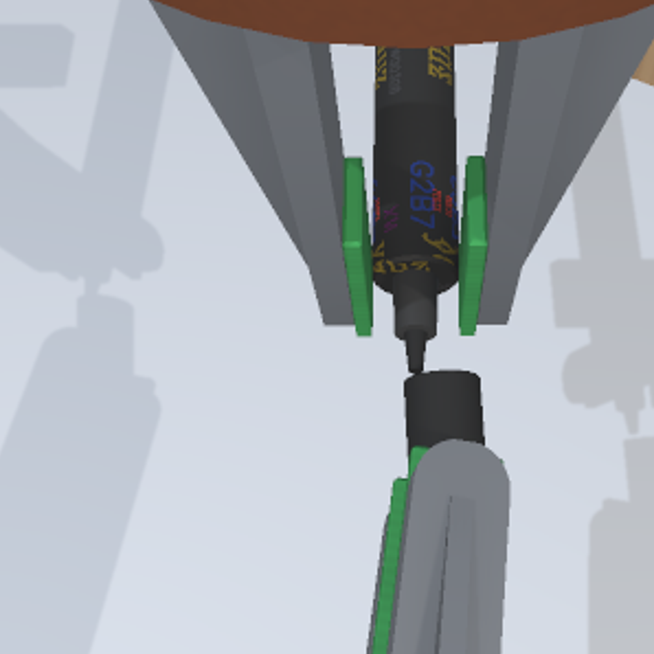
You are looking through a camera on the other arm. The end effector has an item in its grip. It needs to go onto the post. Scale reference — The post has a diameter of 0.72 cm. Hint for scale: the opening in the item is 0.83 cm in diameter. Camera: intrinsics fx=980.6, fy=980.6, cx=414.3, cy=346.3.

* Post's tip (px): [415, 371]
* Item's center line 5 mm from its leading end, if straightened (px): [442, 410]
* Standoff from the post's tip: 1.0 mm
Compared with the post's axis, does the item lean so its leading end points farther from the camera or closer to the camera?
Closer
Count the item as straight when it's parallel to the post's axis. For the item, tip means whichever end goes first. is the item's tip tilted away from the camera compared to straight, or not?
no
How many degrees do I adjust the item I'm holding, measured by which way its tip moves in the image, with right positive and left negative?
2.9°
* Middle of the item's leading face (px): [441, 378]
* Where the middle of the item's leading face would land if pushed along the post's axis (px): [441, 372]
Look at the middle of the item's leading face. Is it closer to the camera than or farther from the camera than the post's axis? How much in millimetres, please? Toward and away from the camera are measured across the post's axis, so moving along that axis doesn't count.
Farther, 0.6 mm
